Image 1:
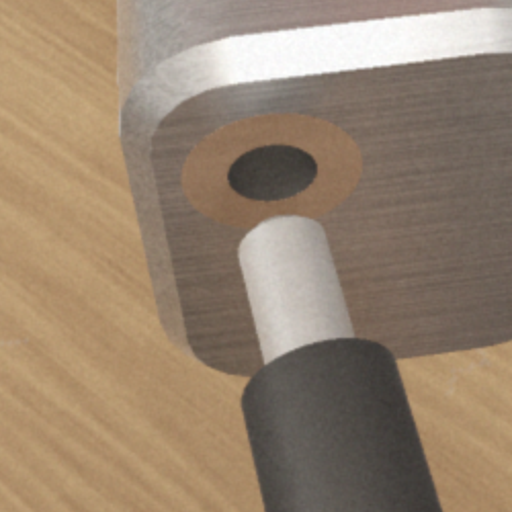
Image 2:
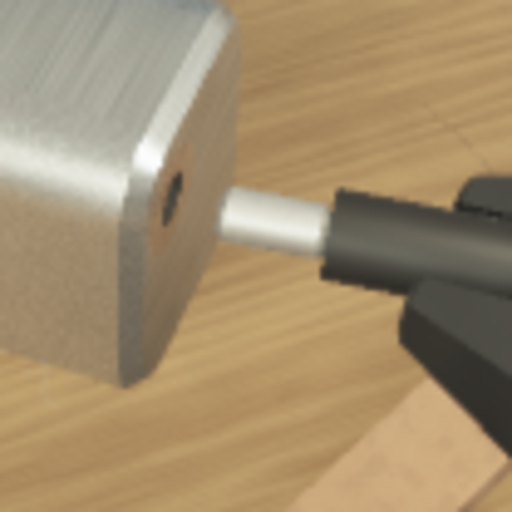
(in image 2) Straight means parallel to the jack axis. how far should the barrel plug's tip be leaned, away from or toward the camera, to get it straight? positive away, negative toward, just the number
+4.8°
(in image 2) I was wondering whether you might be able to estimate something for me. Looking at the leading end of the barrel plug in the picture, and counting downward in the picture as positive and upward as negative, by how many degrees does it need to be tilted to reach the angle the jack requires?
-5.4°
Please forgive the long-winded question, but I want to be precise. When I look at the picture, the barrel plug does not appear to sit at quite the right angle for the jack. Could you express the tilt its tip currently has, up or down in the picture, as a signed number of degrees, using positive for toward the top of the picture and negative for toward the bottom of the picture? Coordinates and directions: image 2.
-5.4°
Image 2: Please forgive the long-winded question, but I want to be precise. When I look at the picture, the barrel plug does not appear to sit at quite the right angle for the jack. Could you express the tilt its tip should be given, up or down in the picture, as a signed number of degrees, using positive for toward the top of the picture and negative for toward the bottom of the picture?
+5.4°
